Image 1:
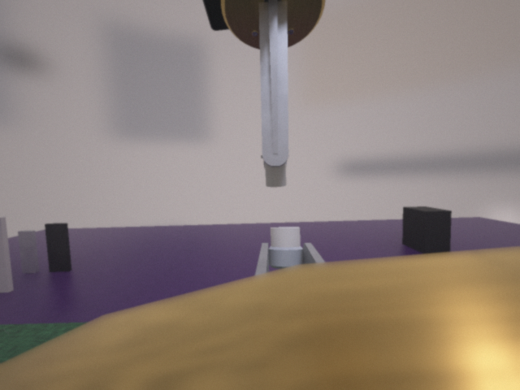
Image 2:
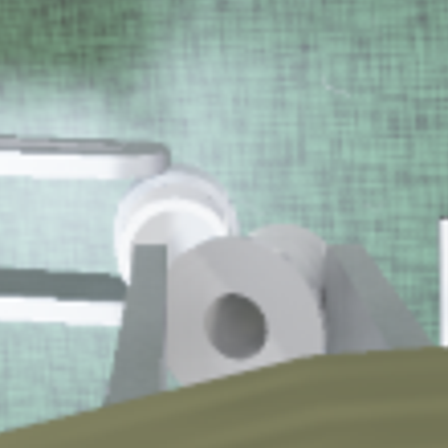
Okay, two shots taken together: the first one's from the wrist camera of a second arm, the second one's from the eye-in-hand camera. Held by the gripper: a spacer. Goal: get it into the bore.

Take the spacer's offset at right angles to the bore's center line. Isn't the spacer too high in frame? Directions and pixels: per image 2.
Yes

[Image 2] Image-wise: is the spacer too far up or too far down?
Too far up

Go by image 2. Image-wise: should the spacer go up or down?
Down

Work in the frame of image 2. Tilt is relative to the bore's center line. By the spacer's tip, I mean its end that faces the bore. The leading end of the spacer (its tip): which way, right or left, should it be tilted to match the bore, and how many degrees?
Left, 21°

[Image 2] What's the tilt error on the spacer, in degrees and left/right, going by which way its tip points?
21° right

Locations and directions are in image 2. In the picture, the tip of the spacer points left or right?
right

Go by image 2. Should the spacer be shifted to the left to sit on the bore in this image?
Yes

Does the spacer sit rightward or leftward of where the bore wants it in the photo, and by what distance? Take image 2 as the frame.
Rightward, 14.4 mm
